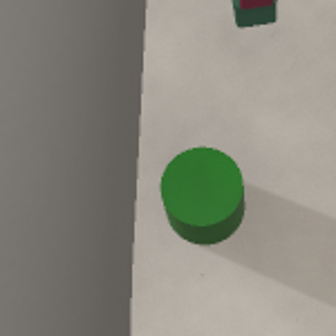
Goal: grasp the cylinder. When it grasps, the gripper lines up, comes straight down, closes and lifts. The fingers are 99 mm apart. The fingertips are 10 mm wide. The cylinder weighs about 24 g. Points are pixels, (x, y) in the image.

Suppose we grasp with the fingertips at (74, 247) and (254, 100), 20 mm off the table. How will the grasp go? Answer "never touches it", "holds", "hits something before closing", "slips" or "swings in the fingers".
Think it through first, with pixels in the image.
Way in: clear.
The fingers overlap it by 8 mm from their tips.
They meet a corner or a slope.
That's too steep for friction to hold.
Answer: slips
